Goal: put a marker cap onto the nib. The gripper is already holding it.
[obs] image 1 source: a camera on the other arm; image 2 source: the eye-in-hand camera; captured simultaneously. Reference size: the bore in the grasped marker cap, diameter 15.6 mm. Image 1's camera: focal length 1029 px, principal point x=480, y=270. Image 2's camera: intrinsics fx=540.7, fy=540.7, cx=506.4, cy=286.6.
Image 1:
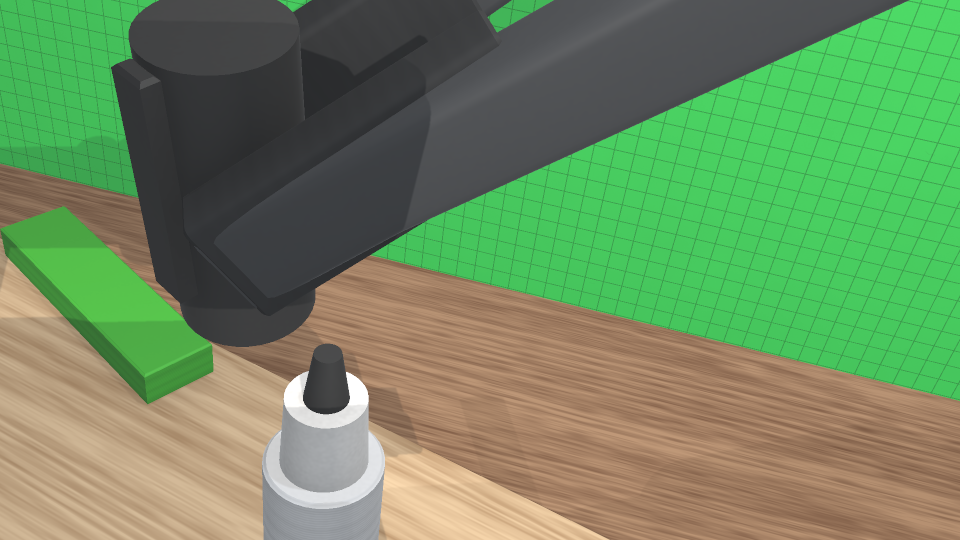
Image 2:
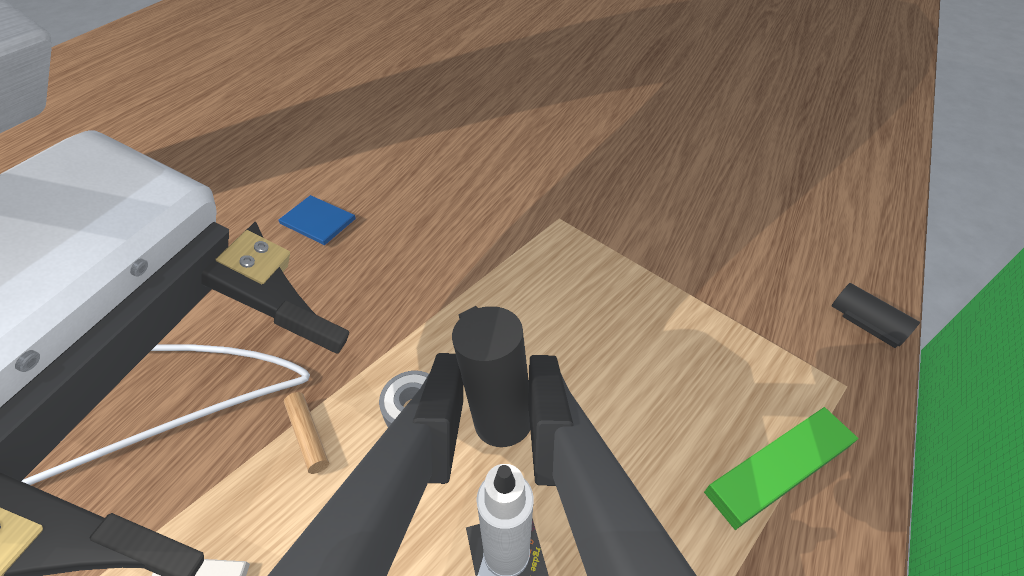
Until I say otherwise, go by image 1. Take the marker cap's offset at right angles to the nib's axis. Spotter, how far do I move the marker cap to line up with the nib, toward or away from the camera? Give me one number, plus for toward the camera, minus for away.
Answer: -1.4 mm
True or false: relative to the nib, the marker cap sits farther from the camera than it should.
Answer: False
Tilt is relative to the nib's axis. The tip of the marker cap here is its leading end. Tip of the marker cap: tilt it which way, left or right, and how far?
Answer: 4° to the left
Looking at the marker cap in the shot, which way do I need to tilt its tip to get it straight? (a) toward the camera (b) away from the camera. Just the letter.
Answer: a
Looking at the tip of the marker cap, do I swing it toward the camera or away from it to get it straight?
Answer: Toward
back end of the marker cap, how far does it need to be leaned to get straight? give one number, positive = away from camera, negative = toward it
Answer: +5°
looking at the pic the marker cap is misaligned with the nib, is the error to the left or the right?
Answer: to the left
